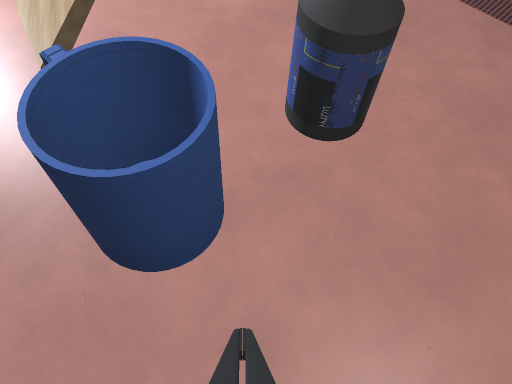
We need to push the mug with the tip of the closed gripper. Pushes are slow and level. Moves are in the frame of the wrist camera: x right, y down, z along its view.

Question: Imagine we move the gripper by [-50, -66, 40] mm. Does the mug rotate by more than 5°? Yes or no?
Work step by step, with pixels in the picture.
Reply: The push goes from [242, 332] to [156, 189].
In the picture, it goes mostly up.
The center of mass is at [139, 166].
The push's line passes through the center of mass.
Pushing up, through the center of mass, slides it with almost no turn.
Answer: No

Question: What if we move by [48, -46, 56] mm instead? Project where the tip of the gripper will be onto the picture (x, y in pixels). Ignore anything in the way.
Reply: [324, 222]

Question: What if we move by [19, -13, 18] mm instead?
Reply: [282, 294]

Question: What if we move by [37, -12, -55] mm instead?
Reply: [350, 354]
